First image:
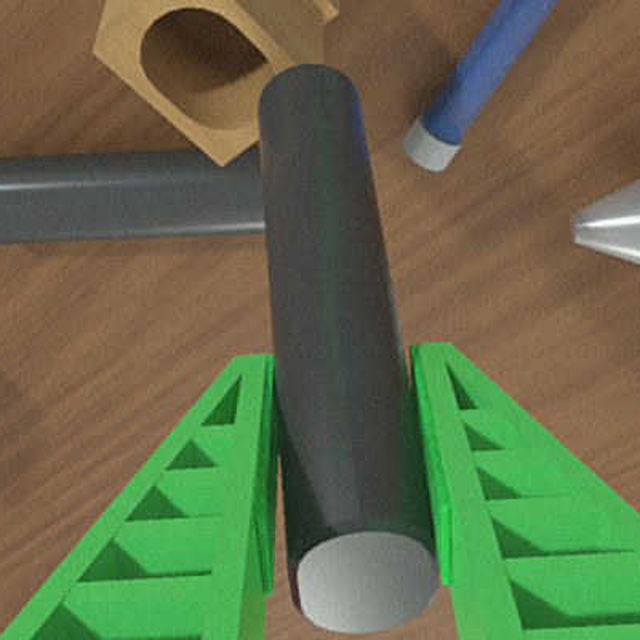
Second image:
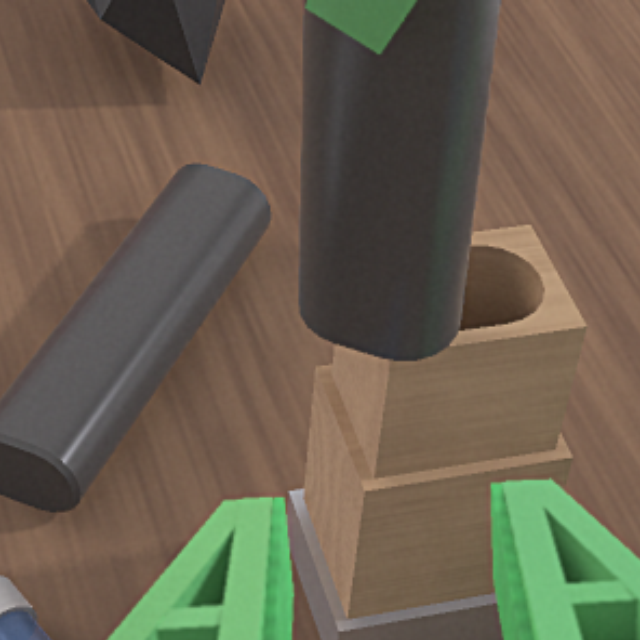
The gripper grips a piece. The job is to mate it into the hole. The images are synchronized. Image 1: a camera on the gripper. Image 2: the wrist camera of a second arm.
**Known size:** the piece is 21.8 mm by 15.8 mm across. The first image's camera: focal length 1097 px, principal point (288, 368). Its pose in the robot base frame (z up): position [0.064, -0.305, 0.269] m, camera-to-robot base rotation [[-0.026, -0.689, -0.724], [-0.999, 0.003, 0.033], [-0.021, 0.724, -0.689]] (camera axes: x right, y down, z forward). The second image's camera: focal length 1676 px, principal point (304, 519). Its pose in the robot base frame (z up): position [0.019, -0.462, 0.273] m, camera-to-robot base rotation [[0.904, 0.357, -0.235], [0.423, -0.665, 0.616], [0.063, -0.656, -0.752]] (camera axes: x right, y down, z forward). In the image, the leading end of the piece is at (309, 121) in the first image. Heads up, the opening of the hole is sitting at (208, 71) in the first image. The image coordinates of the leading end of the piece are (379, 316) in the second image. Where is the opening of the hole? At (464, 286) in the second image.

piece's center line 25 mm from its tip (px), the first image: (322, 225)
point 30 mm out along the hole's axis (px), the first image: (193, 190)
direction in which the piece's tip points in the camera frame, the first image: [-0.06, -0.73, 0.68]
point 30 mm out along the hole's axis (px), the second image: (496, 105)
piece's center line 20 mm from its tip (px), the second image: (387, 201)
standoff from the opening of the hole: 3.9 mm
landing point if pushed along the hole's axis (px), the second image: (376, 337)
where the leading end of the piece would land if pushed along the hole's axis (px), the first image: (309, 107)
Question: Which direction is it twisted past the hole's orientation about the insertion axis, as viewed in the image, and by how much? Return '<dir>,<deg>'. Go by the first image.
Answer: clockwise,37
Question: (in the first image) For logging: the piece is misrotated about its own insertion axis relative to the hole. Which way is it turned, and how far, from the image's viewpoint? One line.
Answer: clockwise 37 degrees
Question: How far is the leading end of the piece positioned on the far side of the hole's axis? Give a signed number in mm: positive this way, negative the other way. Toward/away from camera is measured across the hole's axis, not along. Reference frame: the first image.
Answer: 5.0
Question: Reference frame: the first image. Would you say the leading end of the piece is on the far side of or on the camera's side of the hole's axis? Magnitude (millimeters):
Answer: 5.0 mm to the far side
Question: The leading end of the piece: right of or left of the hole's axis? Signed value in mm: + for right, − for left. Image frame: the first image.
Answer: 16.1
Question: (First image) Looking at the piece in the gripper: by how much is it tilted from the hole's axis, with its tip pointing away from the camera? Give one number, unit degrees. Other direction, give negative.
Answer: -1
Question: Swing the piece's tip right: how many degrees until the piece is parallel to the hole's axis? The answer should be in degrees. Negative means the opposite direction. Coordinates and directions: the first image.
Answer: 4
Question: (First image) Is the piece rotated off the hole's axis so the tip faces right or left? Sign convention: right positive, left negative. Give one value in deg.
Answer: -4
